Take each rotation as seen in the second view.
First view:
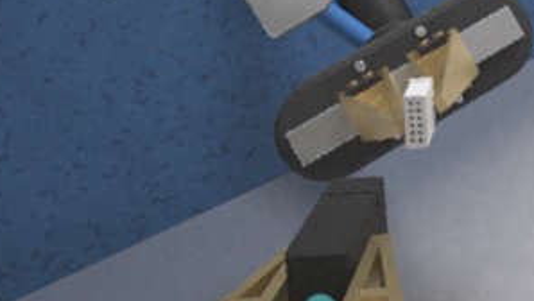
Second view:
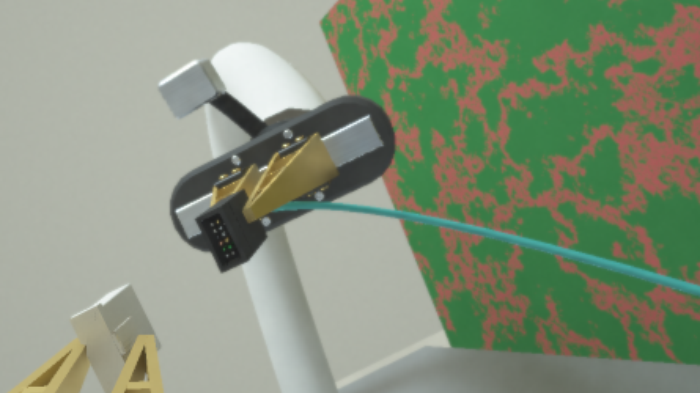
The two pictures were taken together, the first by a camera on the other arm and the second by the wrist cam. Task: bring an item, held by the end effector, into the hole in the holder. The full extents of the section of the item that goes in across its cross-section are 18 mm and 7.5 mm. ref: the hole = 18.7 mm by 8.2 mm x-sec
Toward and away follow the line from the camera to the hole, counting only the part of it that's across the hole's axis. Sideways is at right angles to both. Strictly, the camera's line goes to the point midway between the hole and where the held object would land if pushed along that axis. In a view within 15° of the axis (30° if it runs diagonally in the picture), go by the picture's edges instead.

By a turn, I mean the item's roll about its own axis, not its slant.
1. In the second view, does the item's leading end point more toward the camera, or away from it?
Away
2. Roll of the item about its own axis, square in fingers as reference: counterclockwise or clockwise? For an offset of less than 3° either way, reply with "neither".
Counterclockwise
